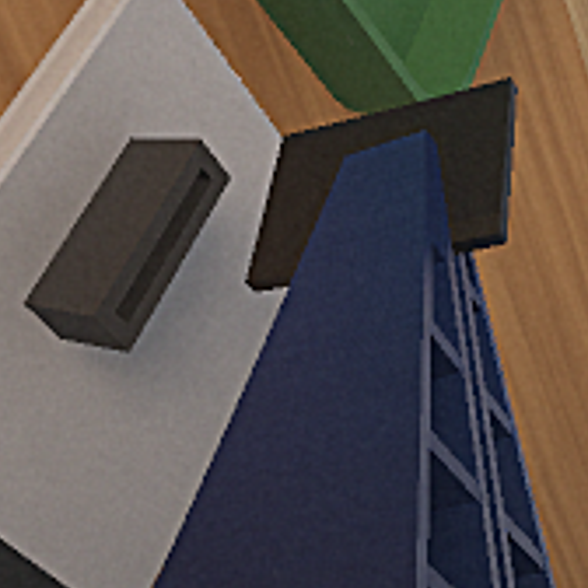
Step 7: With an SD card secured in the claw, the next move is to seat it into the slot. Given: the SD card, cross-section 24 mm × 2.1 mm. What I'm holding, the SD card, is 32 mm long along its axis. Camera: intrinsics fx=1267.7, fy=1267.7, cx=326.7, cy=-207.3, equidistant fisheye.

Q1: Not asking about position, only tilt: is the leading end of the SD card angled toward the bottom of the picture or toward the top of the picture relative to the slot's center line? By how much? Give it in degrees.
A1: 13.3° down

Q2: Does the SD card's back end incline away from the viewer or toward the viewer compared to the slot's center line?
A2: Away

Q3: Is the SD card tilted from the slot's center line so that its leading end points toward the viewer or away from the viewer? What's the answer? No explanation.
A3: Toward
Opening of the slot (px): [165, 243]
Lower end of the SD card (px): [268, 211]
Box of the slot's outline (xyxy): [115, 166, 212, 324]
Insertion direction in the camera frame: [-0.80, 0.16, 0.58]
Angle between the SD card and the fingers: 83.5°
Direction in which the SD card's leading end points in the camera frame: [-0.87, 0.32, 0.37]
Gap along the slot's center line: 17.8 mm
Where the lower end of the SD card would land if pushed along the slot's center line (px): [164, 204]
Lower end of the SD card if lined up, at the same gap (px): [269, 253]
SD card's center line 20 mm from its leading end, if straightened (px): [403, 217]
